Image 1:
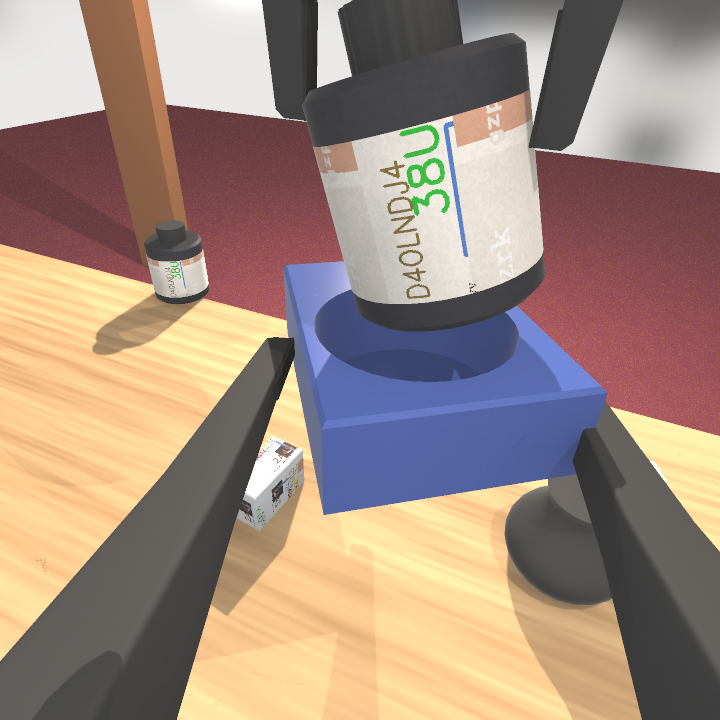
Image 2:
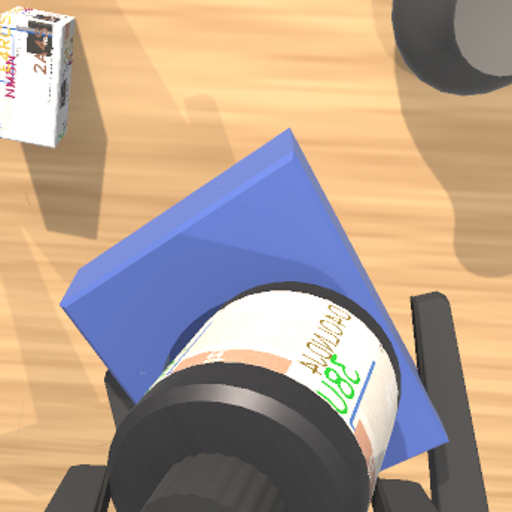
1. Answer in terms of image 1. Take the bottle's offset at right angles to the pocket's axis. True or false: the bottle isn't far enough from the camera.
False
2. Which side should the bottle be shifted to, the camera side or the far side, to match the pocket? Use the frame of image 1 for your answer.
The camera side, 6 mm.
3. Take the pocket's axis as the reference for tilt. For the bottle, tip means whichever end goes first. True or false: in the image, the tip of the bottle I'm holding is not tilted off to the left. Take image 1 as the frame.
True
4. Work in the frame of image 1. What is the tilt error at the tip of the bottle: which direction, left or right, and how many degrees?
Right, 16°
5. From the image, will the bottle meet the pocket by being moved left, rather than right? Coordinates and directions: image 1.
Yes
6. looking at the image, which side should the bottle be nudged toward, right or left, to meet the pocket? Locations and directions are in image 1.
left
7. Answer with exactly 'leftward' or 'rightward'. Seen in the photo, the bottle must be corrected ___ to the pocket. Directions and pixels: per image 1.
leftward
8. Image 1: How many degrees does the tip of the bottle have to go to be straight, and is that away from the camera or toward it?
3°, away from the camera
